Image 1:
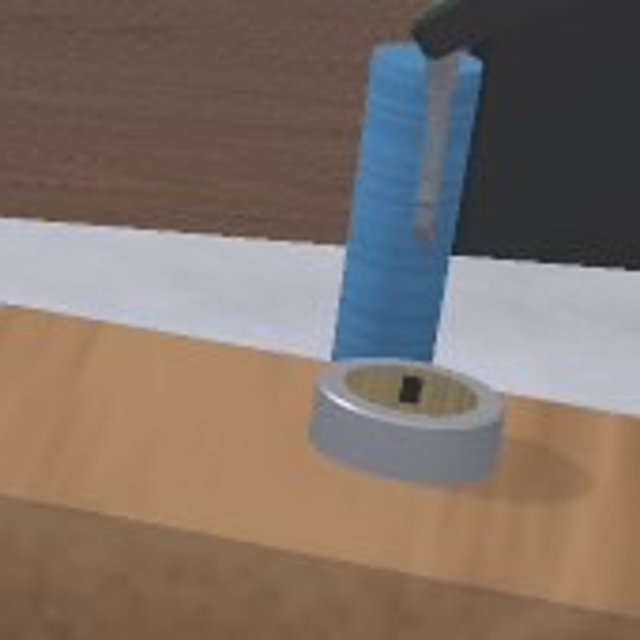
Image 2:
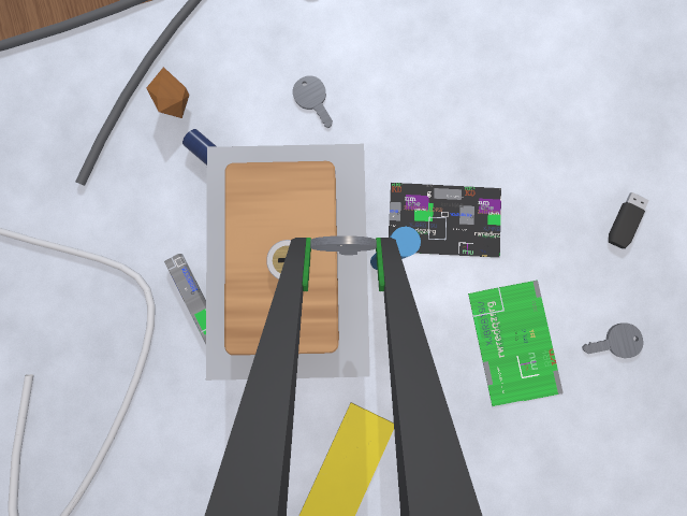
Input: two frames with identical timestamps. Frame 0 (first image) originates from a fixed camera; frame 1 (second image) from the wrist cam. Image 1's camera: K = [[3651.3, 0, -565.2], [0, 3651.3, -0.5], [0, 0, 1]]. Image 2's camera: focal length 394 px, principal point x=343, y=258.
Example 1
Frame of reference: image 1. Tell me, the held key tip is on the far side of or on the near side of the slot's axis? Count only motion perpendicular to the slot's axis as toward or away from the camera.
Far side
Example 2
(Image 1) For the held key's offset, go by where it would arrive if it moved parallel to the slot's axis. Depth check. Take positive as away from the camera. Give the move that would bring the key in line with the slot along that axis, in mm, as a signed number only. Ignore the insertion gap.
-30.2
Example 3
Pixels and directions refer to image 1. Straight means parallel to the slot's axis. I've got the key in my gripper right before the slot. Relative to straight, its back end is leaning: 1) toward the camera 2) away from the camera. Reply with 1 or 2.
1
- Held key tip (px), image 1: x=422, y=240
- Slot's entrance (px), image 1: x=411, y=390
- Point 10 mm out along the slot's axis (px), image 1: x=424, y=304
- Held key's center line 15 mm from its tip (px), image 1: x=437, y=120
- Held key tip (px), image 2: x=348, y=253
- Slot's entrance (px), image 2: x=287, y=260
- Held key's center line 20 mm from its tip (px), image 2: x=345, y=248
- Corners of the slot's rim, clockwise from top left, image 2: x=278, y=258, x=295, y=257, x=296, y=262, x=278, y=262
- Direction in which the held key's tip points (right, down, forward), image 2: [0.07, 0.10, 0.99]
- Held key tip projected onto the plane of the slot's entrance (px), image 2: x=348, y=254
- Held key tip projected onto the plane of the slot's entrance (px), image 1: x=412, y=301
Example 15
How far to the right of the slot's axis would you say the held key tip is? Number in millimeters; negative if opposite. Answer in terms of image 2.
30.1
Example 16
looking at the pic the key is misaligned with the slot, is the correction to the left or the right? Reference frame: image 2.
to the left
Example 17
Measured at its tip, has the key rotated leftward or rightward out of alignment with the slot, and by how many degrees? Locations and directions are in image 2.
Rightward, 4°
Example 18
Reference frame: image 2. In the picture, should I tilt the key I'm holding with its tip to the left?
Yes
